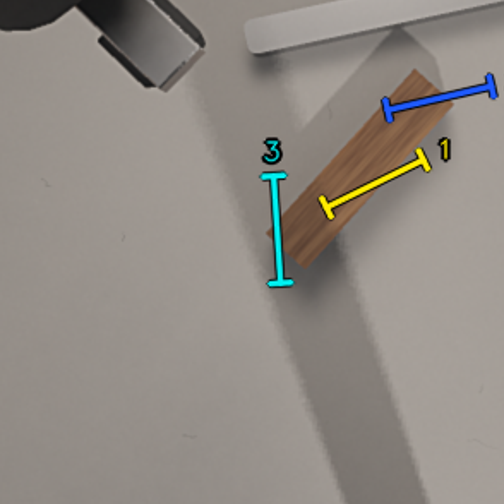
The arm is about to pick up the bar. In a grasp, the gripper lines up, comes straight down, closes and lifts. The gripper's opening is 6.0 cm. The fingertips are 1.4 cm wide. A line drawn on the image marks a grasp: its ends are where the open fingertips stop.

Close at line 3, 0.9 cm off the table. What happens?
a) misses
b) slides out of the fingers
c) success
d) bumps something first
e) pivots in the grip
b
